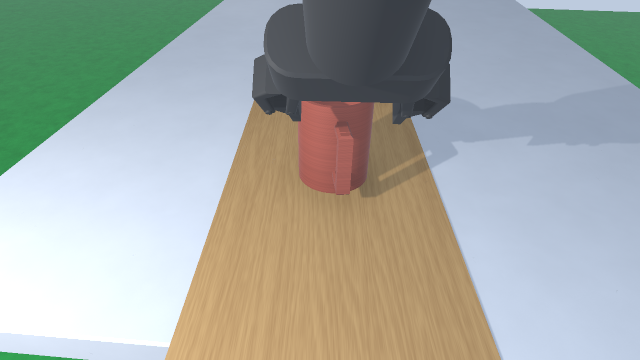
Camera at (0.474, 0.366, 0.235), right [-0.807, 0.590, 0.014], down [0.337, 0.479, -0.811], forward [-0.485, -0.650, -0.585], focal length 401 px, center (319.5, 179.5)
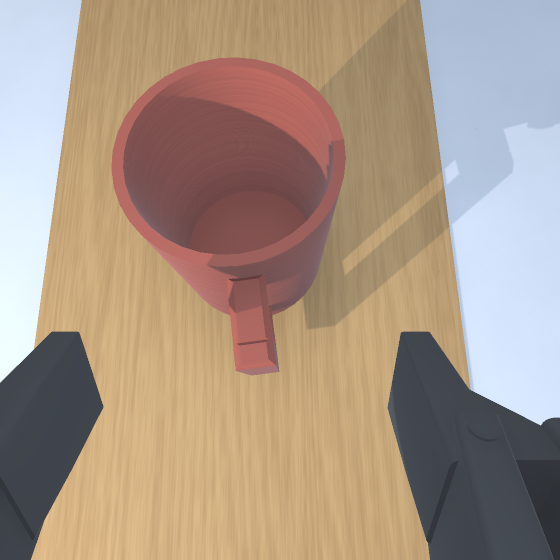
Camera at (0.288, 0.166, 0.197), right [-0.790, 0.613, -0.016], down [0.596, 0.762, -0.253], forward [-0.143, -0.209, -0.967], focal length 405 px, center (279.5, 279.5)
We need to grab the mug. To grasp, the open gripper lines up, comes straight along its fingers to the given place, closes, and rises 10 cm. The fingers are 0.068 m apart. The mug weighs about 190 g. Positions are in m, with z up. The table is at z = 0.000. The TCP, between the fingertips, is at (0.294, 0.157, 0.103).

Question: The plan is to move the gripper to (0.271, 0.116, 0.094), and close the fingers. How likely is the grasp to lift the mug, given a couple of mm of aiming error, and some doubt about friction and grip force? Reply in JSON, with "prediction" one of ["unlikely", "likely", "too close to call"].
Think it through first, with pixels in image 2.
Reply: Open fingertips: (102, 199) and (347, 198)
Their height above the table: 0.094 m
Way in: clear.
The fingers overlap it by 0.005 m from their tips.
They meet a corner or a slope.
That's too steep for friction to hold.
Answer: {"prediction": "unlikely"}

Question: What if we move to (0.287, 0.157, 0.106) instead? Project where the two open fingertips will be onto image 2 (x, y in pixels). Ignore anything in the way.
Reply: (116, 350) and (421, 351)

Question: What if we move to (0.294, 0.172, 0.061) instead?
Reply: (176, 412) and (389, 413)

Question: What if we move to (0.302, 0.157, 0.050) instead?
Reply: (143, 391) and (337, 392)

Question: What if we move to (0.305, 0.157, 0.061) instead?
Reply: (123, 397) and (334, 398)
